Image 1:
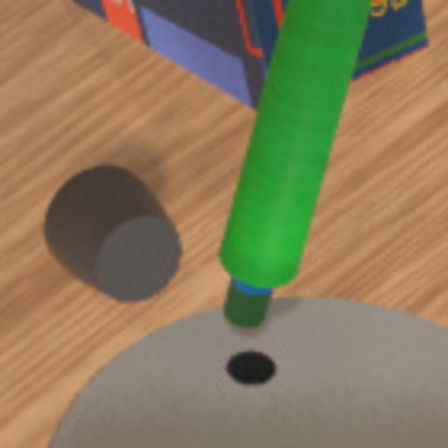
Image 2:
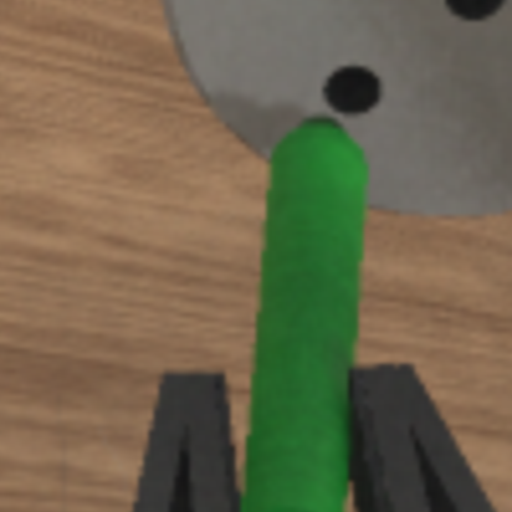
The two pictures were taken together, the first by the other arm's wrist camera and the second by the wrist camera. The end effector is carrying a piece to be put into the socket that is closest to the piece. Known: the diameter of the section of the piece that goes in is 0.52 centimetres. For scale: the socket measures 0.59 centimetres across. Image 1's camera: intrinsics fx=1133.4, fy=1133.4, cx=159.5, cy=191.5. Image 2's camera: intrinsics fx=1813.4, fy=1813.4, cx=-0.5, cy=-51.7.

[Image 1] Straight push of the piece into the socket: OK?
No. Tilt the piece's back end 11 degrees left, pivoting on its tip. Shift the piece 1.0 mm right and 4.4 mm towards the camera. Then push it straight in.
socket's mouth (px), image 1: (251, 367)
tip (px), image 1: (243, 314)
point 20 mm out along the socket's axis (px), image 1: (253, 231)
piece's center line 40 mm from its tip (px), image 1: (326, 13)
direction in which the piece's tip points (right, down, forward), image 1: [-0.16, 0.80, 0.58]
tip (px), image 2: (320, 137)
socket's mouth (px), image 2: (352, 90)
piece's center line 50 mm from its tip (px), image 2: (302, 388)
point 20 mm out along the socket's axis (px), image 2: (368, 201)
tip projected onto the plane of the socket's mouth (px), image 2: (318, 114)
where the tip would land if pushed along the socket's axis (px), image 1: (243, 342)
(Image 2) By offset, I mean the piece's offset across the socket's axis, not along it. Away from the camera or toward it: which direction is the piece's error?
Away from the camera.
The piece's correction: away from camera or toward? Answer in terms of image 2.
Toward the camera.
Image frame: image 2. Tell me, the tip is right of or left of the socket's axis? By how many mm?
left, 3.7 mm
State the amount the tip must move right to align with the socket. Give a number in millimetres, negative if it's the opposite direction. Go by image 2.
+3.7
